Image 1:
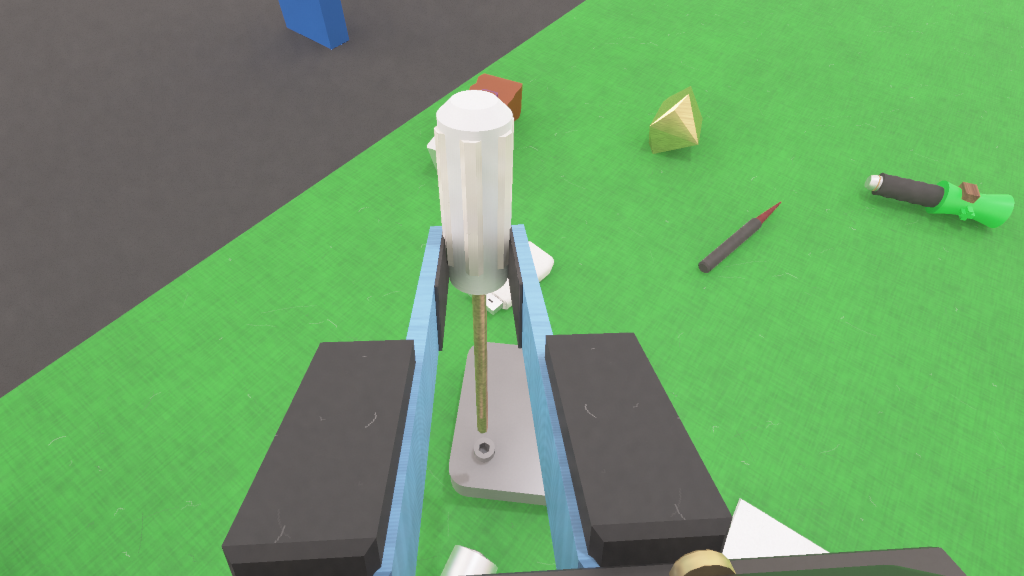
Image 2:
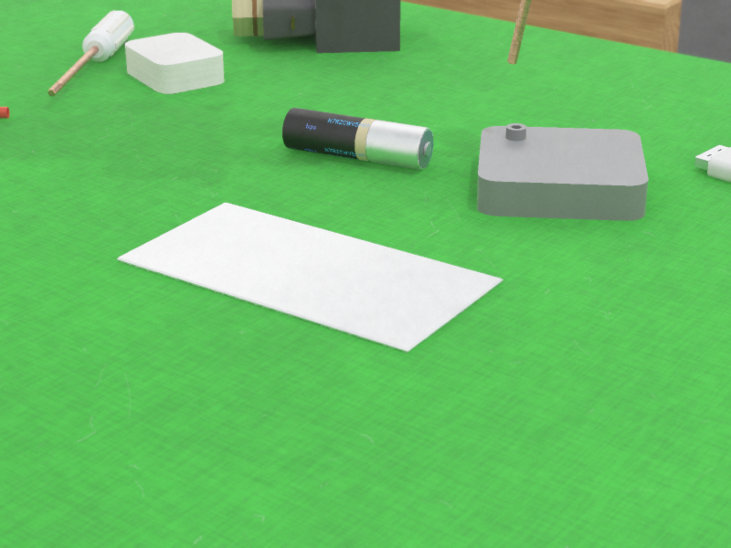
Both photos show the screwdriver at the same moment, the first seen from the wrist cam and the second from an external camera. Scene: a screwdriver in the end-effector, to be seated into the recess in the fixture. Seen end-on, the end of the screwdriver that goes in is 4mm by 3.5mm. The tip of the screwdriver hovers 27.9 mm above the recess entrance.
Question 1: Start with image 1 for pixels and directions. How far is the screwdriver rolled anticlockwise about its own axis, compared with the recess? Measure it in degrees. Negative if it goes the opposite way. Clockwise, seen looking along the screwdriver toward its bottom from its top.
-6
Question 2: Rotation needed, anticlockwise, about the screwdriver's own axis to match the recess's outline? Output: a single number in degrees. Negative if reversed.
6
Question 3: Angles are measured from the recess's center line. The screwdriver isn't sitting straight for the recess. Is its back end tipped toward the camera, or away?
Away
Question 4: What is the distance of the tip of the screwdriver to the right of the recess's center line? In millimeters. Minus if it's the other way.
-0.4
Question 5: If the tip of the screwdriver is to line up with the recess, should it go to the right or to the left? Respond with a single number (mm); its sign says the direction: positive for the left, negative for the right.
-0.4
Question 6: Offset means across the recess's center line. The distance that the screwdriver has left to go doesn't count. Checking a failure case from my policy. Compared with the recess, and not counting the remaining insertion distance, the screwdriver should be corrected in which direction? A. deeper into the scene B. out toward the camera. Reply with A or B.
A
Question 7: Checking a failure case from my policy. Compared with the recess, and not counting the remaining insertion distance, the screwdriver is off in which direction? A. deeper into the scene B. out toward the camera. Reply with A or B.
B
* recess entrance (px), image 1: (484, 447)
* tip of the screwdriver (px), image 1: (482, 429)
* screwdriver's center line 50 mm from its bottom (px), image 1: (480, 337)
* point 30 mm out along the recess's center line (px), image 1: (483, 419)
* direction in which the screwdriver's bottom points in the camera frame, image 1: [-0.02, 0.73, 0.68]
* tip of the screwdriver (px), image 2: (511, 63)
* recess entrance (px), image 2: (516, 126)
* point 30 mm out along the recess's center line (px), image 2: (519, 58)
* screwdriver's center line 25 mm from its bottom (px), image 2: (525, 4)
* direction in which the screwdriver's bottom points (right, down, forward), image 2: [-0.18, 0.89, 0.42]
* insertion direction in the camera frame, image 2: [0.01, 0.90, 0.43]
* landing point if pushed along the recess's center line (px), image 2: (509, 126)
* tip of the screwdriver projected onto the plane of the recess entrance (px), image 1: (483, 455)
